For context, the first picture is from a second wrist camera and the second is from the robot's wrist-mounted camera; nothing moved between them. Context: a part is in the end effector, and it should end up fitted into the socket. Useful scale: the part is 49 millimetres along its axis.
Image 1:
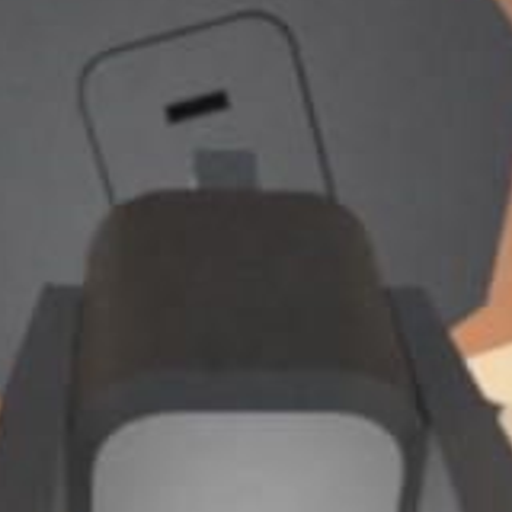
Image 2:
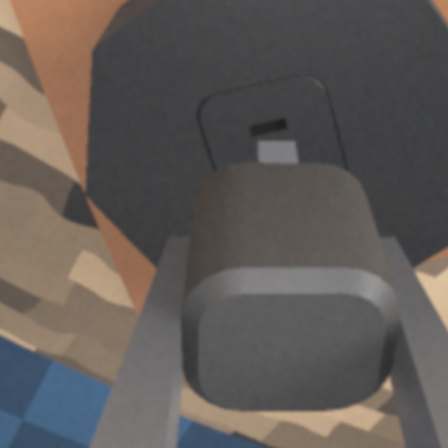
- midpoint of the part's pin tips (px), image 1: (221,208)
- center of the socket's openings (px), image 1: (211,157)
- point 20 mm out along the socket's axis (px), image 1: (227,229)
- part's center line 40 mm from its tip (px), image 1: (240,437)
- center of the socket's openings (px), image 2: (276,156)
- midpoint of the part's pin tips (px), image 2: (275,176)
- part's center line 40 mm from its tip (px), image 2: (287,310)
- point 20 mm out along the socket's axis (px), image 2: (275,214)
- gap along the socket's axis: 10.6 mm
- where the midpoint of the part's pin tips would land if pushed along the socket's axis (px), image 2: (275,148)
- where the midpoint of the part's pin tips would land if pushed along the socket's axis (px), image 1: (212,171)

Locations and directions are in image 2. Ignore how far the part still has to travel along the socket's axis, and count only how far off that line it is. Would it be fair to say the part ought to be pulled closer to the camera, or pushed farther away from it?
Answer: pushed

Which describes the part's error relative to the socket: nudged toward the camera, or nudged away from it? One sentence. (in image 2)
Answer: It's nudged toward the camera.

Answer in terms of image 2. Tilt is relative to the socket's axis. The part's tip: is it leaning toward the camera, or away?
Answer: away

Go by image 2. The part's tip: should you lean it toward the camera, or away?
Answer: toward

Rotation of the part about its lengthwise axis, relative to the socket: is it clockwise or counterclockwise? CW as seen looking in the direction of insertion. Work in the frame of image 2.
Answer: clockwise

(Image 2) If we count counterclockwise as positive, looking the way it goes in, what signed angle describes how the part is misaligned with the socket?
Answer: -16°

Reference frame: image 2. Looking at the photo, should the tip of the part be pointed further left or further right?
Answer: It should be pointed further right.

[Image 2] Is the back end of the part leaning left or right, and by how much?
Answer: Right, 3°
